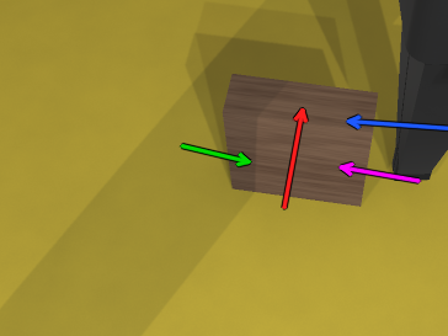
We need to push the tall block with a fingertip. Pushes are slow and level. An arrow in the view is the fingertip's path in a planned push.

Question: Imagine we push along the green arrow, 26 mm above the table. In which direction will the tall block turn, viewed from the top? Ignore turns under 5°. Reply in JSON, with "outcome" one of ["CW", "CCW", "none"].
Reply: {"outcome": "CCW"}
